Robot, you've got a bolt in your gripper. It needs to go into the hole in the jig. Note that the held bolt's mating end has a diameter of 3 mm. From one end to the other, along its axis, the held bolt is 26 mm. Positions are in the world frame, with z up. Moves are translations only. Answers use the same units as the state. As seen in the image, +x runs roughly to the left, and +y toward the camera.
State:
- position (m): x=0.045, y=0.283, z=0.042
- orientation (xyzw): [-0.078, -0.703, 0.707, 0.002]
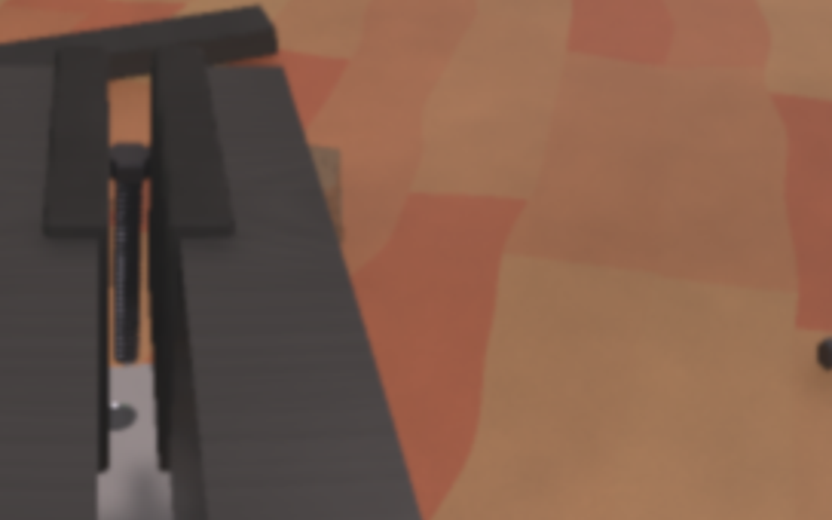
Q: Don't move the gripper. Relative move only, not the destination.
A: x=0.000, y=0.000, z=0.000
